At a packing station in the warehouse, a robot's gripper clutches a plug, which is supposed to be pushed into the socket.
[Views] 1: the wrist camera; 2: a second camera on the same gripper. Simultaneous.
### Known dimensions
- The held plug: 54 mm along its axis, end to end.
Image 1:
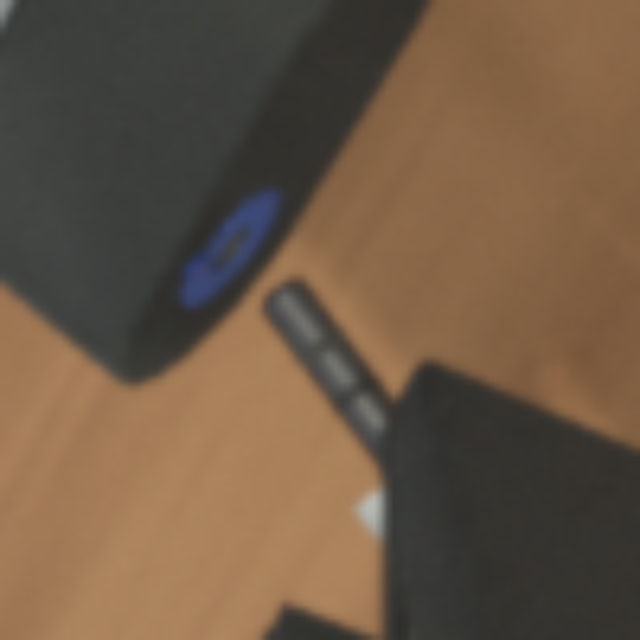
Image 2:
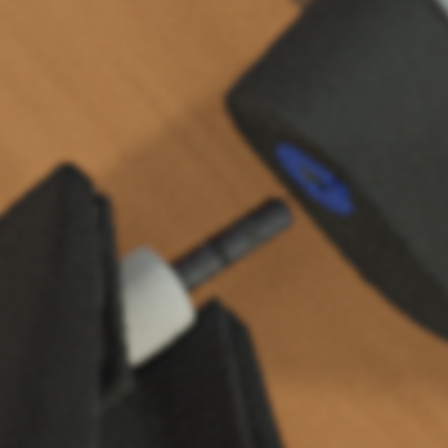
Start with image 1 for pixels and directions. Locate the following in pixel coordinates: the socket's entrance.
(230, 248)
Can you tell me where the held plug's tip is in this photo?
(277, 288)
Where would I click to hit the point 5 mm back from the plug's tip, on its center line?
(325, 352)
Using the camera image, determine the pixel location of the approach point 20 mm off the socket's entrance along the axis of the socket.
(473, 447)
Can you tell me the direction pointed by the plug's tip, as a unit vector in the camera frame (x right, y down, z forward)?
[-0.60, -0.80, -0.05]
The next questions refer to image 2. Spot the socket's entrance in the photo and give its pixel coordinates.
(313, 179)
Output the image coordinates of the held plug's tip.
(285, 208)
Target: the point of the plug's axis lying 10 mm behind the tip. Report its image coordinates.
(200, 264)
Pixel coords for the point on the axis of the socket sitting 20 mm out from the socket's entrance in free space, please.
(170, 332)
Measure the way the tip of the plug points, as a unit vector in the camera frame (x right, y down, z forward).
[0.83, -0.54, 0.15]
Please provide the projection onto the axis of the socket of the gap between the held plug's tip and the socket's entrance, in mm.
4
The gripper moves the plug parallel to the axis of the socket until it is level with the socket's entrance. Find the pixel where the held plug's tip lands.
(313, 178)
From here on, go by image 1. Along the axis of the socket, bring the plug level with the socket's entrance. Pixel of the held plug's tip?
(230, 249)
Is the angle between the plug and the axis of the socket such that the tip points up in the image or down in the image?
Up
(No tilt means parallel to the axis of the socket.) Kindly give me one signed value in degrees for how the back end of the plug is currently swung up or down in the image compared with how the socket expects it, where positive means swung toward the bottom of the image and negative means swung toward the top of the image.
+14°
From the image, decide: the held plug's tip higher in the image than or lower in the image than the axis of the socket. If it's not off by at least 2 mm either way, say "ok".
ok
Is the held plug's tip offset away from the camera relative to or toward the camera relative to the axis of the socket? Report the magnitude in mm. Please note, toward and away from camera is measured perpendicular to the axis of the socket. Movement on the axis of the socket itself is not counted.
0 mm
